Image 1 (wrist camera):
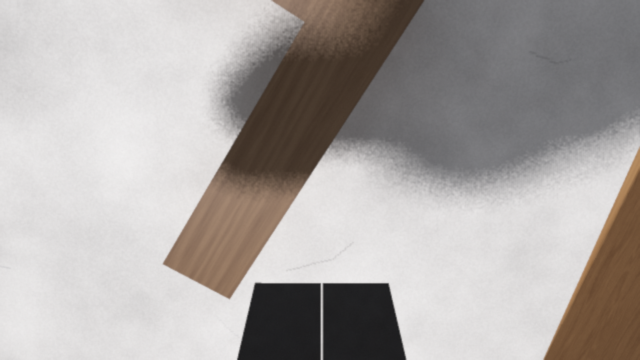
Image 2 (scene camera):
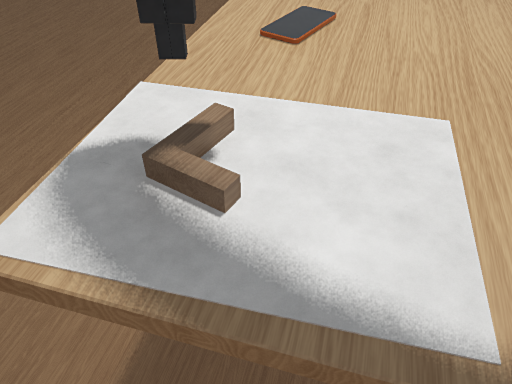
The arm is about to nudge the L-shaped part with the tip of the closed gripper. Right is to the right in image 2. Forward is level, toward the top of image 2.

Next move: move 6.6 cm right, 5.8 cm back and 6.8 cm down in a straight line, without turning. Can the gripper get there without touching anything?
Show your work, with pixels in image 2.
Path of the gripper's tip: (173, 56) to (244, 155)
Height above the table: 9.6 cm to 2.8 cm
Nothing is in the way.
Answer: Yes.
